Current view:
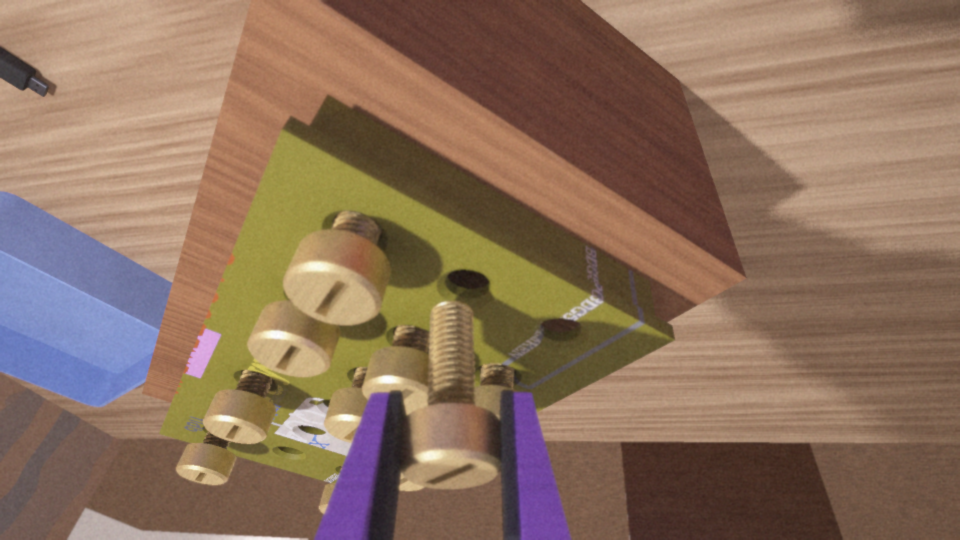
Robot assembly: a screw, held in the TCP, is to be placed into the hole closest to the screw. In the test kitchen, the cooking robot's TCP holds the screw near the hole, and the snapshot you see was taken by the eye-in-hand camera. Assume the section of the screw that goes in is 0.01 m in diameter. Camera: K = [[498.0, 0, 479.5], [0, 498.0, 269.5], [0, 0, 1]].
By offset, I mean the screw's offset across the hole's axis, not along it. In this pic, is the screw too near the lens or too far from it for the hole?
Too far
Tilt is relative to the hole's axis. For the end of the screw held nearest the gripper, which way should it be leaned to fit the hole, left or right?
left
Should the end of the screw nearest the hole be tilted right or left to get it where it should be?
right
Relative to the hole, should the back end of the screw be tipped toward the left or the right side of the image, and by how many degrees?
Toward the left side, 7 degrees
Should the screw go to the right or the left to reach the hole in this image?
The right
